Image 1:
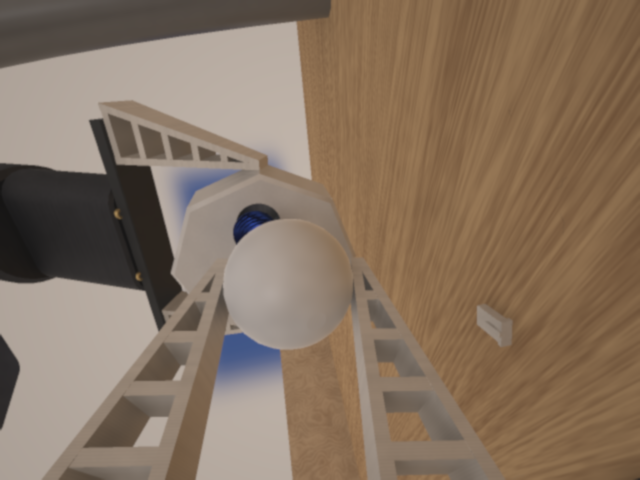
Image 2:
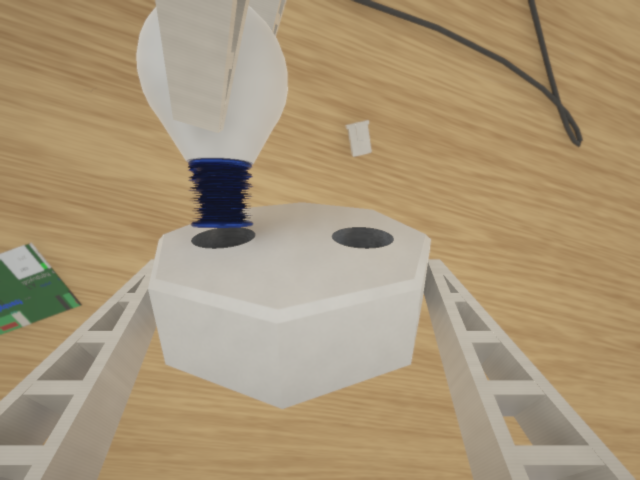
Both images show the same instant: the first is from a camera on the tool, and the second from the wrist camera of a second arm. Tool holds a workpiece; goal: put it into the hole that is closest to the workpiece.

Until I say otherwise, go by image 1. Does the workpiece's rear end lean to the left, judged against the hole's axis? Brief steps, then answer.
Leading end at (253, 230)
50 mm back along its center line: (305, 306)
If it were straight, that would be at (252, 318)
The difference has a component of 53.7 px to the right
At about 4.03 px/mm, that's 53.7 / 4.03 = 13.3 mm
Its rear end leans asin(13.3 / 50) = 15° that way, so its leading end points to the left
So: No
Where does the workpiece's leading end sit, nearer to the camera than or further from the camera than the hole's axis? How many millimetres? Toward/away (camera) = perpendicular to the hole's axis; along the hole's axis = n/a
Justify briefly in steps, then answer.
Image 1: leading end at (253, 230), hole at (258, 224)
Image 2: leading end at (223, 226), hole at (224, 236)
Let g be the gap along the axis, d the offset away from image 1's camera, and s the offset to the right in image 1
s ≈ -1.9 mm
In image 1 it looks 2.4 mm out along the axis: 0.41 g + 0.91 d + 0.02 s = 2.4
In image 2 it looks 2.9 mm out along the axis: 0.94 g - 0.14 d + 0.31 s = 2.9
Solving: g = 3.9 mm, d = 0.9 mm
So: Further, 0.9 mm
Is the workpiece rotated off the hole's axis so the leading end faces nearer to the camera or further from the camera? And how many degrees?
Further, 2°
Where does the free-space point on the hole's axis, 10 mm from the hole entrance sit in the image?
(259, 235)
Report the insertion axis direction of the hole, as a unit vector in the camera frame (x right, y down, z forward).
[-0.18, -0.46, 0.87]
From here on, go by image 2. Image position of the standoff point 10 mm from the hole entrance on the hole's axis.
(220, 202)
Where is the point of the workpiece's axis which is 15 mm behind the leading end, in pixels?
(221, 170)
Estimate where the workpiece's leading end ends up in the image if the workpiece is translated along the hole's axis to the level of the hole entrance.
(224, 239)
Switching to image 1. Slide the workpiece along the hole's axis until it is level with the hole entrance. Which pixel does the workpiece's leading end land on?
(254, 226)
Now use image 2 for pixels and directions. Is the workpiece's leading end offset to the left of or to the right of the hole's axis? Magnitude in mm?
0.0 mm
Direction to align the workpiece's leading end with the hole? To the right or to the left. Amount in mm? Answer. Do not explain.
0.0 mm
